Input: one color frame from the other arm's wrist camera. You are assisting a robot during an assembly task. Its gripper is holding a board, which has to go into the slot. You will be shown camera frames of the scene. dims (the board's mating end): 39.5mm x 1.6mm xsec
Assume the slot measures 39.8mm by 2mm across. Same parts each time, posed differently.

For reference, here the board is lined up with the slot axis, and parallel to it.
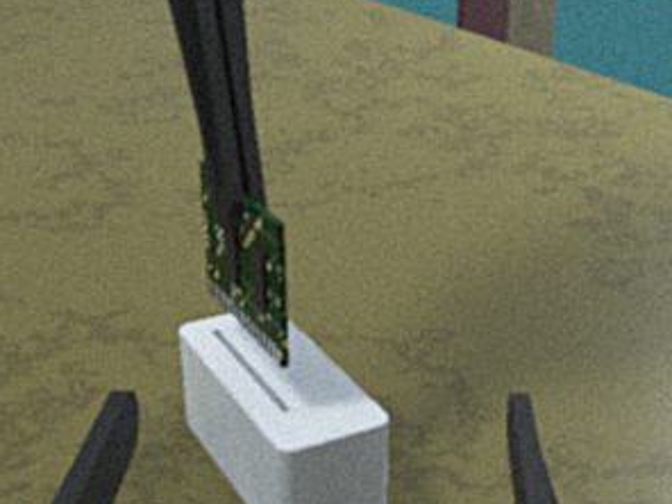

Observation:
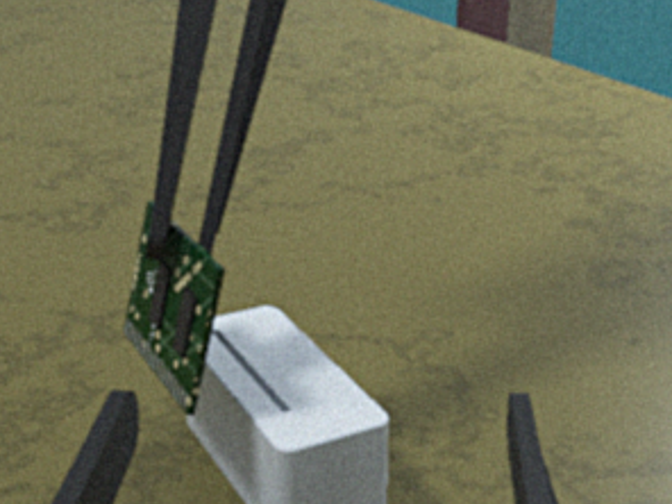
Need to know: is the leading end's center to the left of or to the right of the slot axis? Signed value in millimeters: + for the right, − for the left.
-19.3
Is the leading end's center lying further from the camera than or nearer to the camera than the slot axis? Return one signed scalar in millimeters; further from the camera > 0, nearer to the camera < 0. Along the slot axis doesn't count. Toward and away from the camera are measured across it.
-4.0
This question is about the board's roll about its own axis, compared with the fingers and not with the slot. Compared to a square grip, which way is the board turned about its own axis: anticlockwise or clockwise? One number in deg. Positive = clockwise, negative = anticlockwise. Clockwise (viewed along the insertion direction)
-26
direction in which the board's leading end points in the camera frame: [-0.26, 0.90, 0.35]

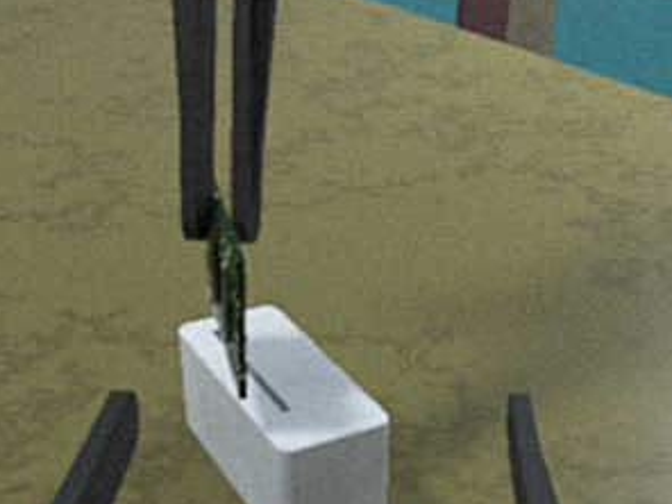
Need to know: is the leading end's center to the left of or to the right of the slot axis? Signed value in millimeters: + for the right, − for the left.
-4.4
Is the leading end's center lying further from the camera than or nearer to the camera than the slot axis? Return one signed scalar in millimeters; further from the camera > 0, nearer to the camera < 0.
-6.8
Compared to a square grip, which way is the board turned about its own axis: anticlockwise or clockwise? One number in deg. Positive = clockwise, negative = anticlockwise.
-26
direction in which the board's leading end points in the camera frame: [-0.08, 0.81, 0.58]

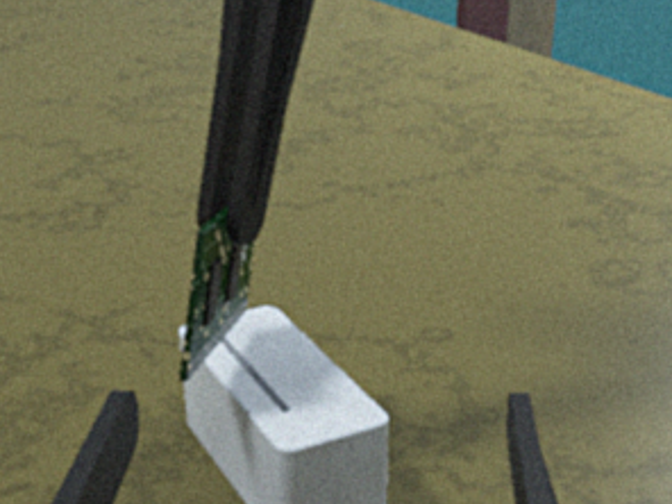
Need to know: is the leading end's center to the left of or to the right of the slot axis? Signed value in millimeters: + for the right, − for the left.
-6.8
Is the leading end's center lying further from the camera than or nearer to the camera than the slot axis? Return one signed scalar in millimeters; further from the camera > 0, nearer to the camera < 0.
-2.5
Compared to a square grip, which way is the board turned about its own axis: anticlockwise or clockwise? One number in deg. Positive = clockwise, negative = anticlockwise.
-13
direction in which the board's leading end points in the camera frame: [-0.20, 0.89, 0.41]
